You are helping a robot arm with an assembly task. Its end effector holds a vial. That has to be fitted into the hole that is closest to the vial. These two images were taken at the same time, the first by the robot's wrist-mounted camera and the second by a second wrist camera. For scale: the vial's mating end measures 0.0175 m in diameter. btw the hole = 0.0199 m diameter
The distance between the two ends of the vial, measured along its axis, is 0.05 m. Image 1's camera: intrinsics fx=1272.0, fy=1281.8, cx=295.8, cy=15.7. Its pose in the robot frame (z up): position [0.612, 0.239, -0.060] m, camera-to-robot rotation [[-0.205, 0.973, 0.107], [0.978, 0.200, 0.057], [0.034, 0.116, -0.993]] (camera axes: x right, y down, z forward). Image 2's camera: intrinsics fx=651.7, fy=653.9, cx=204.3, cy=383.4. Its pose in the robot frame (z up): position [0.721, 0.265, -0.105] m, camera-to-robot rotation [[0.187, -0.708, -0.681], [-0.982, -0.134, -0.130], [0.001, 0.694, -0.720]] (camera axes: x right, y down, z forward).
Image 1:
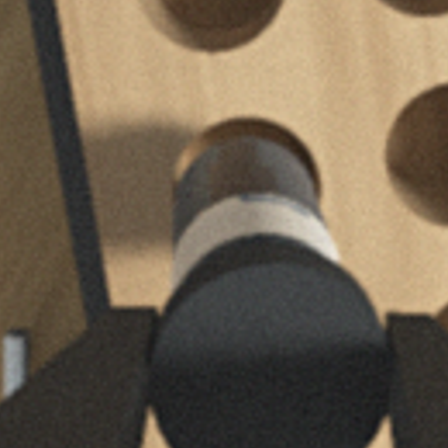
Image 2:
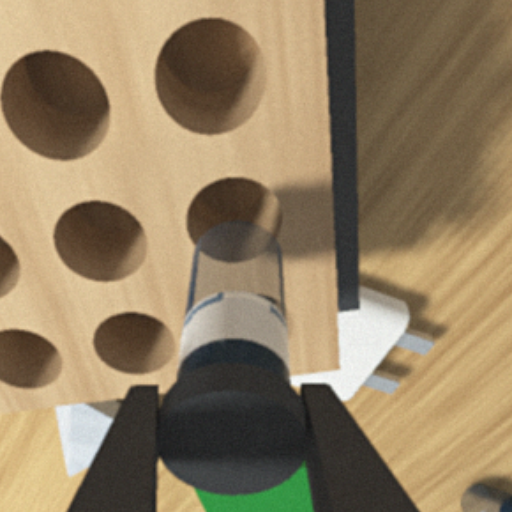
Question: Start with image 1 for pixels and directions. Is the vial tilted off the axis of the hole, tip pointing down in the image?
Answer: no

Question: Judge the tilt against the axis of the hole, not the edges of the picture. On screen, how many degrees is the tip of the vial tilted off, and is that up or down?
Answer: 2°, up

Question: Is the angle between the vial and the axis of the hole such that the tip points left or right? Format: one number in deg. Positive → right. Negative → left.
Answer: -3

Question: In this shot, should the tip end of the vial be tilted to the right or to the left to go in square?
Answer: It should be tilted to the right.
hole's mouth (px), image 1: x=247, y=190
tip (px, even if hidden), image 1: x=244, y=204
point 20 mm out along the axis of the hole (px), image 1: x=246, y=233
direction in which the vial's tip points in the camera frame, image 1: [-0.09, -0.16, 0.98]
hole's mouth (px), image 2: x=233, y=222
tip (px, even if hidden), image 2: x=237, y=259
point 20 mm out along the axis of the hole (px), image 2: x=237, y=278
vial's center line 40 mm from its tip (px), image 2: x=232, y=399
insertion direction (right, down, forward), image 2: [0.00, -0.69, 0.72]
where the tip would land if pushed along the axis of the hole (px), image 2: x=235, y=227
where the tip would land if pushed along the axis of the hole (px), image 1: x=244, y=181

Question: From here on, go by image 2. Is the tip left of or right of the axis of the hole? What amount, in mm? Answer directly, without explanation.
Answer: right, 0.2 mm
